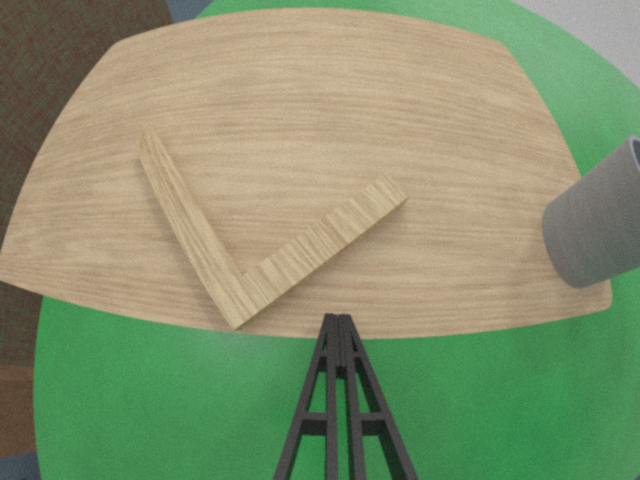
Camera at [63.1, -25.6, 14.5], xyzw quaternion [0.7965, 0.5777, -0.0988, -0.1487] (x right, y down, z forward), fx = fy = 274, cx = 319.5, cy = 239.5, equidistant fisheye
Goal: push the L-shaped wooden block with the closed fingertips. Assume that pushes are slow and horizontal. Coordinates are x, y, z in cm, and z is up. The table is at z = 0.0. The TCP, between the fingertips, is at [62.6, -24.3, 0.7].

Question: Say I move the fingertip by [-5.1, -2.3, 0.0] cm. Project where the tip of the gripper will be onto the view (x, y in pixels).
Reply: [266, 241]

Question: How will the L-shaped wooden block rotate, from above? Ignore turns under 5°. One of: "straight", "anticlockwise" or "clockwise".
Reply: straight
